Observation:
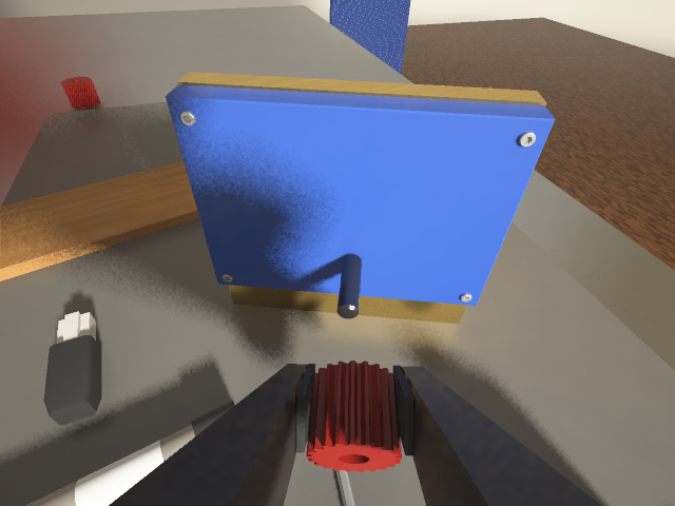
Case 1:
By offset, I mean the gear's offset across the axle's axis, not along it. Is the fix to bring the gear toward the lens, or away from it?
Toward the lens, 5 mm.

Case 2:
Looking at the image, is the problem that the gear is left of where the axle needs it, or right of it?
It's right of it.

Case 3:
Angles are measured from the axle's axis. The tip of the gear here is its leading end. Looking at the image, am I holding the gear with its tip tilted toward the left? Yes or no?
Yes

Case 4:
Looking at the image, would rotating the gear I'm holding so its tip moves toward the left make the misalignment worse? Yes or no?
Yes

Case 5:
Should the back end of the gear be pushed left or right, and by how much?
Left, 3°

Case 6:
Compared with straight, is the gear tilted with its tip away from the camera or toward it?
It's tilted with its tip toward the camera.

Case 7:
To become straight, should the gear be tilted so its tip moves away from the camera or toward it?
It should be tilted so its tip moves away from the camera.
